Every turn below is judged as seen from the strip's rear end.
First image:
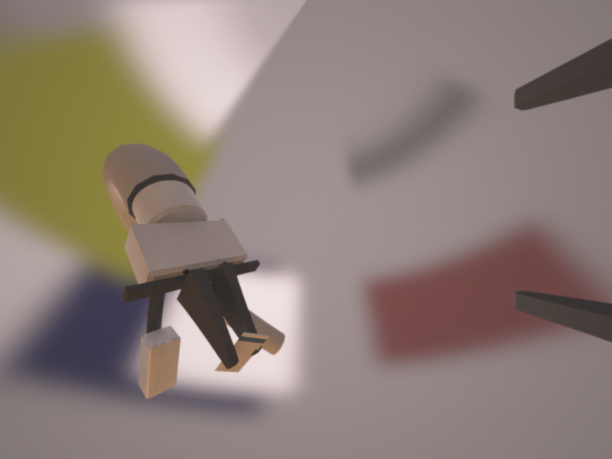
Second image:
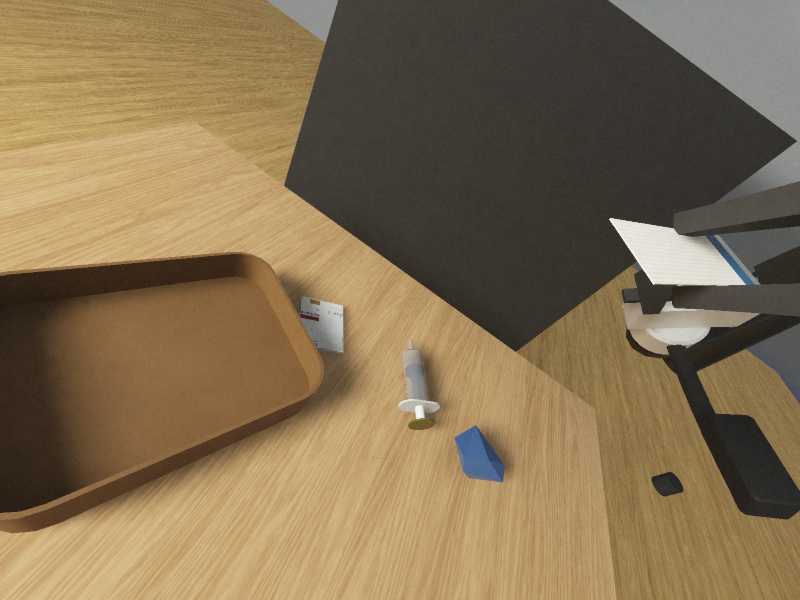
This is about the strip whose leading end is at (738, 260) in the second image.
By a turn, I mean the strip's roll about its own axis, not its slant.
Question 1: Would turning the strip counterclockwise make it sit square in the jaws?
No

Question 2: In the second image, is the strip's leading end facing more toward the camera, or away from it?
Away
